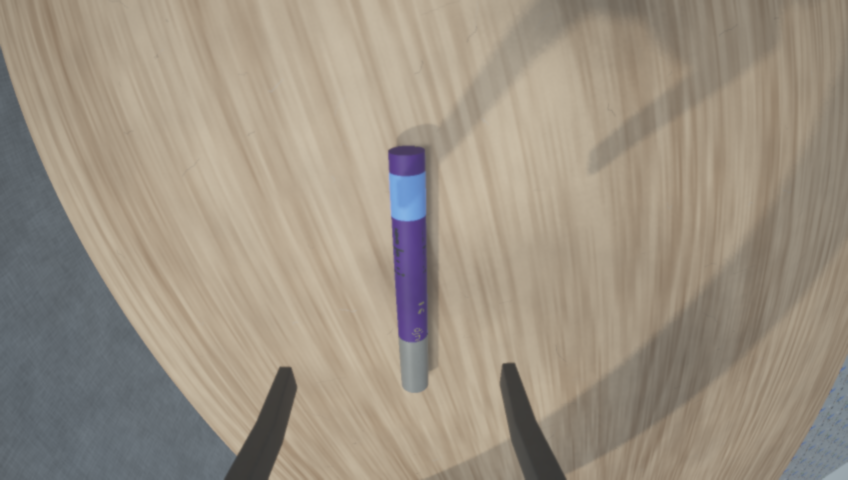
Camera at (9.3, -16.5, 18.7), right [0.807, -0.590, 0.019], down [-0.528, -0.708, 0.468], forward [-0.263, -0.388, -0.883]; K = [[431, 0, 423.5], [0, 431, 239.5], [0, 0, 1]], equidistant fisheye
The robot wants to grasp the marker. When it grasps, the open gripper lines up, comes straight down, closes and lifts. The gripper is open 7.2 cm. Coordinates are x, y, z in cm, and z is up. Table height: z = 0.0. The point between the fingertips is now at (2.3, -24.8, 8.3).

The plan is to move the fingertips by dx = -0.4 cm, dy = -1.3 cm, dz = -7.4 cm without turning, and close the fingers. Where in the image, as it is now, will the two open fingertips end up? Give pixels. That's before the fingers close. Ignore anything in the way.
(340, 289) and (483, 286)

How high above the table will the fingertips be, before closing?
0.9 cm

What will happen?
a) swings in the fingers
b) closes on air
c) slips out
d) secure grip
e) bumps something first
d

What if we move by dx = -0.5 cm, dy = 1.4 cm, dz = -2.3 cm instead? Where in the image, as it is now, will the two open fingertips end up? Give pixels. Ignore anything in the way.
(273, 318) and (460, 316)

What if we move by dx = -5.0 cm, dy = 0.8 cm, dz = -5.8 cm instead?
(243, 323) and (382, 324)

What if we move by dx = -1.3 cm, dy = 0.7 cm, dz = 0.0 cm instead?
(257, 379) and (457, 380)

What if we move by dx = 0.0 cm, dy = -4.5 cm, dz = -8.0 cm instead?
(385, 318) and (517, 314)
